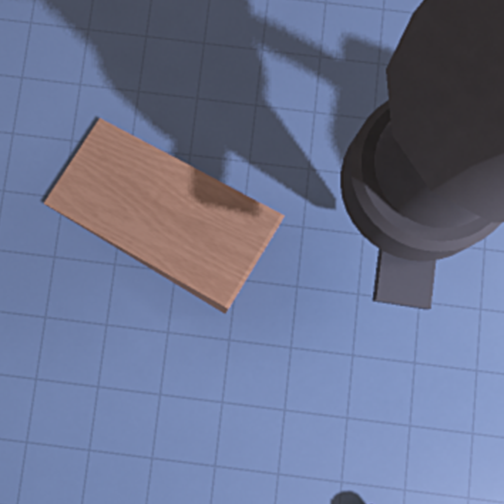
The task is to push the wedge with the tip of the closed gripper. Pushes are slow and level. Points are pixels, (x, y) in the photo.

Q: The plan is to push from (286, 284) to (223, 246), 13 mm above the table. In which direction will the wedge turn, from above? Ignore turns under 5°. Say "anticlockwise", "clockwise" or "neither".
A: neither
